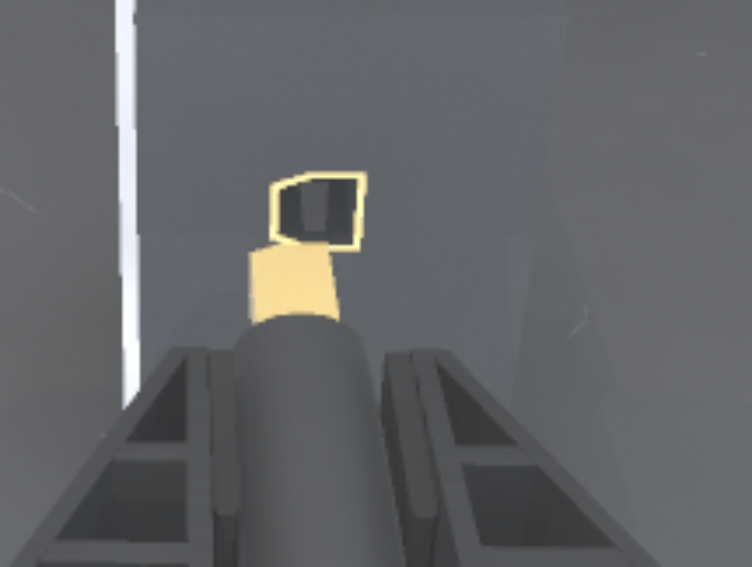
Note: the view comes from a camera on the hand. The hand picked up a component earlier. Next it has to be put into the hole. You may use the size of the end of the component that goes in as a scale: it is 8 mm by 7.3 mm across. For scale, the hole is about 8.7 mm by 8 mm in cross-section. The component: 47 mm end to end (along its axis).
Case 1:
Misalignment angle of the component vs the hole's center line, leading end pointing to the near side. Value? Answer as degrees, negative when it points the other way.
0
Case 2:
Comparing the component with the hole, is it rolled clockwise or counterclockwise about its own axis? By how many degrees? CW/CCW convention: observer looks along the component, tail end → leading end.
0 degrees
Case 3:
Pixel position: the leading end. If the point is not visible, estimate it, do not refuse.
(287, 273)
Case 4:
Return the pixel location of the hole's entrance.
(316, 212)
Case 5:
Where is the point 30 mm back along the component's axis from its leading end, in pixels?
(317, 530)
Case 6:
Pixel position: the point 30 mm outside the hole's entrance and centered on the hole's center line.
(344, 436)
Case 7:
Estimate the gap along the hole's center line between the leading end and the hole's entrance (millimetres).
10.6 mm
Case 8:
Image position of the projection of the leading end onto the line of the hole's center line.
(325, 282)
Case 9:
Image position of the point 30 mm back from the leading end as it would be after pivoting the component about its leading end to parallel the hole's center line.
(311, 530)
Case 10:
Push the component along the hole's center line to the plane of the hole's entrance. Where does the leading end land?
(281, 203)
